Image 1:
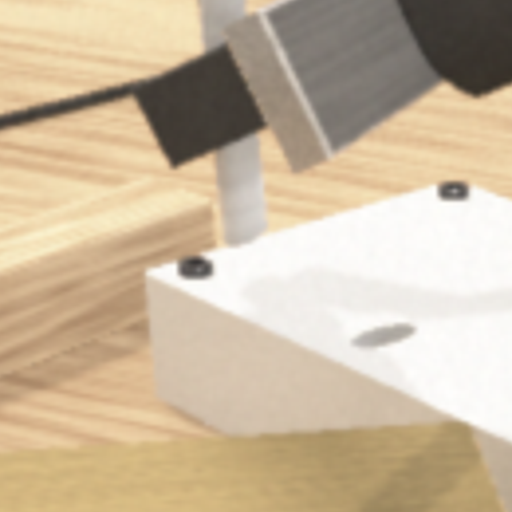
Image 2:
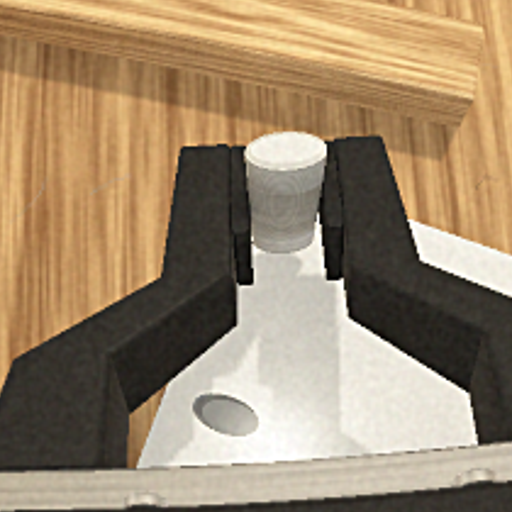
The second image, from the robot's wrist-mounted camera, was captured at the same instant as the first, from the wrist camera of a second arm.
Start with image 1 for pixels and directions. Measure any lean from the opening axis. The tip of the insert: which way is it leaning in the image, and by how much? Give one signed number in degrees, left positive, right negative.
-2.1°
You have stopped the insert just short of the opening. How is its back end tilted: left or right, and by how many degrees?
Left, 2.1°
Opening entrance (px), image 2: [225, 414]
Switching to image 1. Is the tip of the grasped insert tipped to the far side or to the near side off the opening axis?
Near side
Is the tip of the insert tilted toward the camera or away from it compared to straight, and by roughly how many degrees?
Toward the camera, 1.7°
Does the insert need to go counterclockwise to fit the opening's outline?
No
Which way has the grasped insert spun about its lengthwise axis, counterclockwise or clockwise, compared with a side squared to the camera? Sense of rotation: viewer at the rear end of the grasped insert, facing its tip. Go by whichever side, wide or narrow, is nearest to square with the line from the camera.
Clockwise
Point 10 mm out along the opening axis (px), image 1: [382, 269]
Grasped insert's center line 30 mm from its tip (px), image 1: [225, 33]
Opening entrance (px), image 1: [384, 335]
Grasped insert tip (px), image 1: [245, 238]
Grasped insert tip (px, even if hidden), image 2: [282, 240]
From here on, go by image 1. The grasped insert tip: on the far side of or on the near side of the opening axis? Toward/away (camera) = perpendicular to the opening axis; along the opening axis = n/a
Far side
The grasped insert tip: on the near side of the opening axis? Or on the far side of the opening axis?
Far side
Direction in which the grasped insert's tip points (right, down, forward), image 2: [-0.03, 0.32, 0.95]
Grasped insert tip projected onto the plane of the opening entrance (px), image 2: [282, 248]
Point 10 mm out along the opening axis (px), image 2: [222, 412]
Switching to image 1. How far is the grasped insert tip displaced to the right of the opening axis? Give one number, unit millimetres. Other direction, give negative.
-19.6
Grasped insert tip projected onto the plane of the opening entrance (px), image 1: [248, 278]
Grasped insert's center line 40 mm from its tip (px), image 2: [286, 153]
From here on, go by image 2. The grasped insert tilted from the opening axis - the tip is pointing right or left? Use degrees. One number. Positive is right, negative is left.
-0.4
